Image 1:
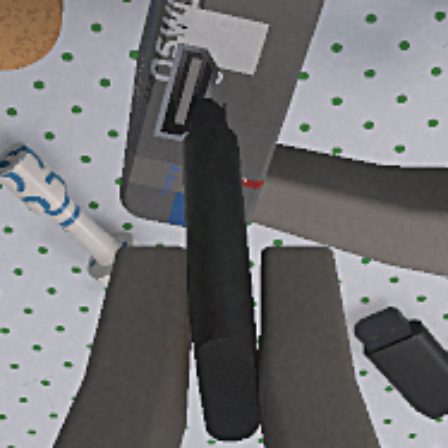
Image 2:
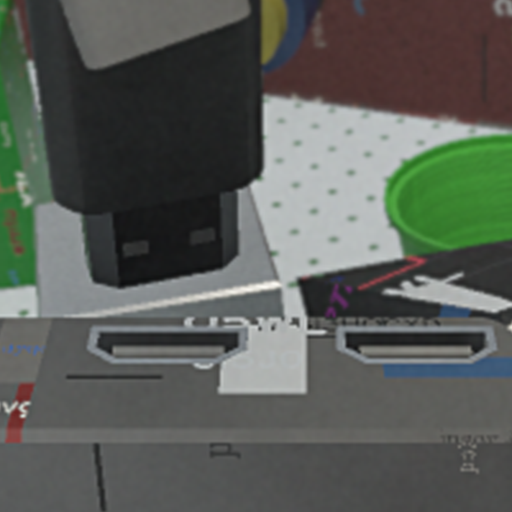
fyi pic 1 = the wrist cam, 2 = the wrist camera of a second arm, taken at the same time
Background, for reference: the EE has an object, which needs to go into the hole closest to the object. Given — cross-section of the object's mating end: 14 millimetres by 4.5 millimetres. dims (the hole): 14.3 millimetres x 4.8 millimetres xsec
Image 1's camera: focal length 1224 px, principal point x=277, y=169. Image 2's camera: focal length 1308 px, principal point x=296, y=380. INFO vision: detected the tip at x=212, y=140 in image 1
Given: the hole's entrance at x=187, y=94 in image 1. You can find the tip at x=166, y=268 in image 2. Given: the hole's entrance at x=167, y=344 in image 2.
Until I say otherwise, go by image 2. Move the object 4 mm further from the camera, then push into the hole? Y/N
No. Tilt the object's back end 3.4° further from the camera, pivoting on its tip. Turn it 18.8° clockwise, as seen from its back end. Then make that move, and slide it straight in.
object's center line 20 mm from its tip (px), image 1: x=218, y=236
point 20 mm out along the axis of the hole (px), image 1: x=182, y=179
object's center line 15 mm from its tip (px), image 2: x=155, y=123
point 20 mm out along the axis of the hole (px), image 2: x=154, y=163
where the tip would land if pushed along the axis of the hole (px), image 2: x=172, y=365
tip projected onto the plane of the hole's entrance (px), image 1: x=213, y=95

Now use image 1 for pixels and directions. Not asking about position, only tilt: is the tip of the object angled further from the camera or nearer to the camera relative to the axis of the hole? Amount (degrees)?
nearer, 0.7°
